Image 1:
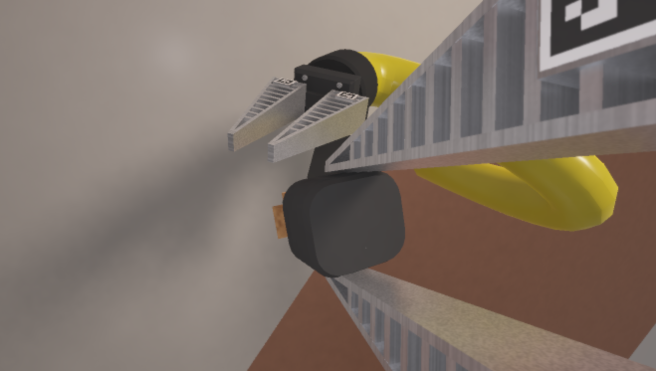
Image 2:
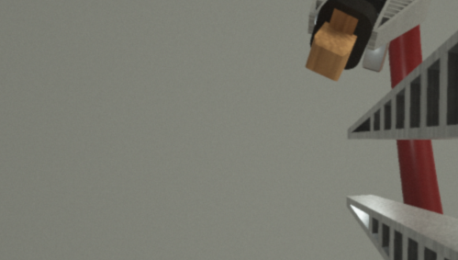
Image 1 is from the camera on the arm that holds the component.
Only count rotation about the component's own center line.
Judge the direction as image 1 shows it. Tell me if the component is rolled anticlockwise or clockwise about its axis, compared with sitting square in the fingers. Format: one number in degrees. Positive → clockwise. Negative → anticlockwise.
-12.1
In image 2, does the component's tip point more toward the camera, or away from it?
Toward
